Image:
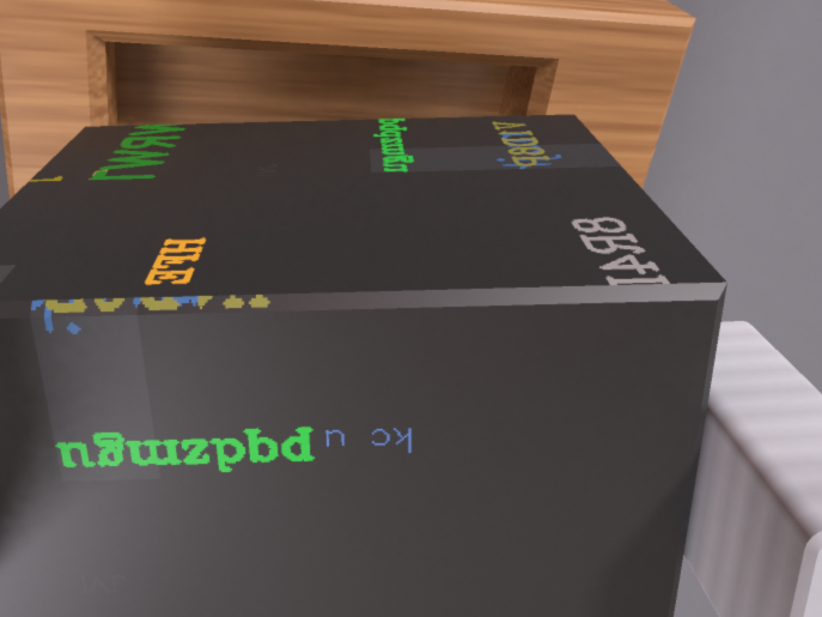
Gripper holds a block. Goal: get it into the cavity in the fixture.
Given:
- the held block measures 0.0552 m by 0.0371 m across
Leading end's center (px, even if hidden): (336,265)
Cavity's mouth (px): (320,192)
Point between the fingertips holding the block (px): (327,417)
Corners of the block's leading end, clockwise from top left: (96,131), (564,119), (545,382), (135,393)
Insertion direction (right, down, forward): [-0.15, -0.50, 0.85]
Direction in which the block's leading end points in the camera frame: [-0.01, -0.38, 0.92]
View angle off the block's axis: 26 degrees
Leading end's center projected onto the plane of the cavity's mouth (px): (320,194)

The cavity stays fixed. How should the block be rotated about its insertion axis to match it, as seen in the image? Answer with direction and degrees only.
clockwise 7 degrees

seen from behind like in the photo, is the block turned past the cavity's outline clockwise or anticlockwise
anticlockwise

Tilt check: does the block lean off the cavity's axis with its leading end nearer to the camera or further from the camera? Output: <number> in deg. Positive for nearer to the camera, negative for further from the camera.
-9

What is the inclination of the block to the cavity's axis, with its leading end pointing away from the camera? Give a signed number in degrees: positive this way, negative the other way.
9

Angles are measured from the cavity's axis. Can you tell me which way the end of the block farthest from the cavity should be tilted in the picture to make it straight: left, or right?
Right

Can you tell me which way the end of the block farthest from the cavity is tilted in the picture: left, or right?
Left

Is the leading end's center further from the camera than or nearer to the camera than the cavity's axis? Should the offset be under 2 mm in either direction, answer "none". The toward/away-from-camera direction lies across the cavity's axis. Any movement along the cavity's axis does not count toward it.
none
